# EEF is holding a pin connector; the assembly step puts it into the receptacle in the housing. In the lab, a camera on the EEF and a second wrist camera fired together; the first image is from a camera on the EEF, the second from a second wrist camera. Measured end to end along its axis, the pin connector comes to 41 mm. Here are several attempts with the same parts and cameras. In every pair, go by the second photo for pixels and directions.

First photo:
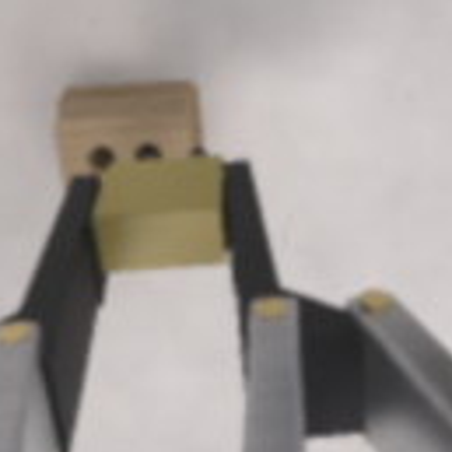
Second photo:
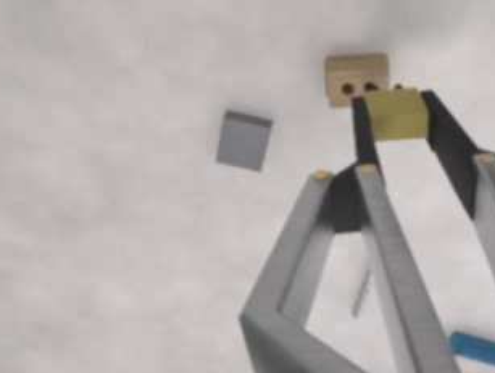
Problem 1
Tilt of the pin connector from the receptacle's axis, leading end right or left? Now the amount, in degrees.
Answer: 0 deg
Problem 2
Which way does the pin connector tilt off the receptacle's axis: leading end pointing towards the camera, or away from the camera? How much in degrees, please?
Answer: 0 deg
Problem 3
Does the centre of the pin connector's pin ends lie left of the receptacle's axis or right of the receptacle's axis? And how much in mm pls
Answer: right, 15 mm
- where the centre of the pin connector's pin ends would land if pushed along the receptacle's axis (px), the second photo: [383, 79]

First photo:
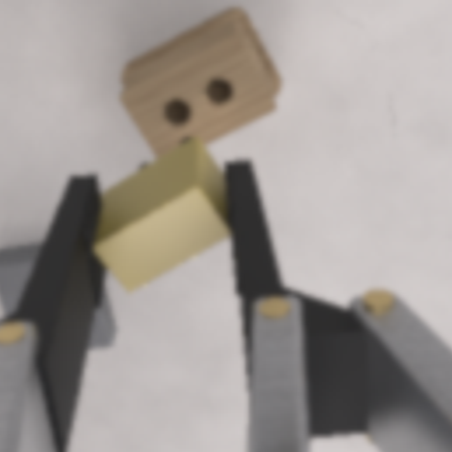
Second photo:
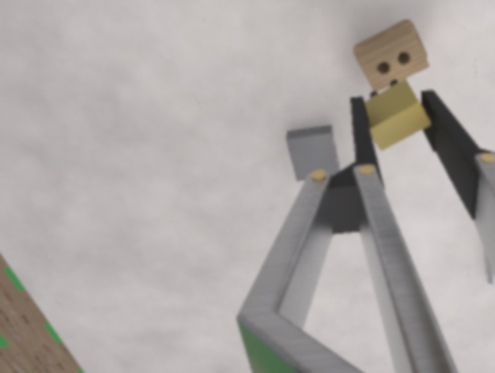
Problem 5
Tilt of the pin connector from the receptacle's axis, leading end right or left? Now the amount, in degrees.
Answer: left, 3 deg
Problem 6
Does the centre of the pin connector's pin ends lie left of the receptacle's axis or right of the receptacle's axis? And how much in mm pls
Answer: left, 9 mm
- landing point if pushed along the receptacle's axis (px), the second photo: [381, 77]

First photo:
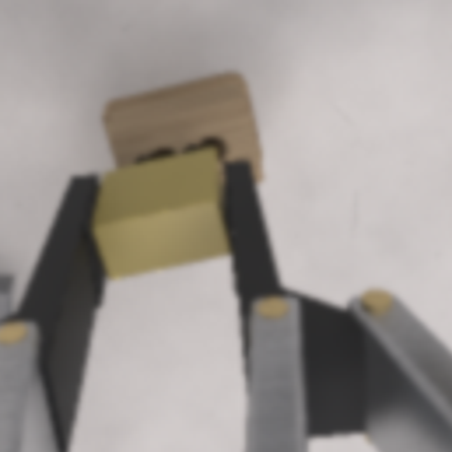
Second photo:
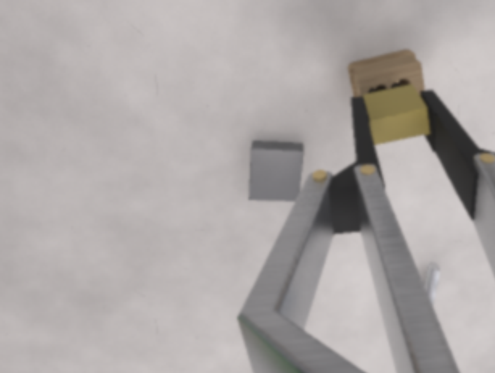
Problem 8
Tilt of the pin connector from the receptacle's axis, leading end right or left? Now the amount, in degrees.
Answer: right, 4 deg
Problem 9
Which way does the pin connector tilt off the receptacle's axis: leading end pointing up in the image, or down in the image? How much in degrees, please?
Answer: up, 6 deg
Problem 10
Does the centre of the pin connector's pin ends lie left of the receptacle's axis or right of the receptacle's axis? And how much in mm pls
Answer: left, 5 mm
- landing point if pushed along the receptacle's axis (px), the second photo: [383, 88]
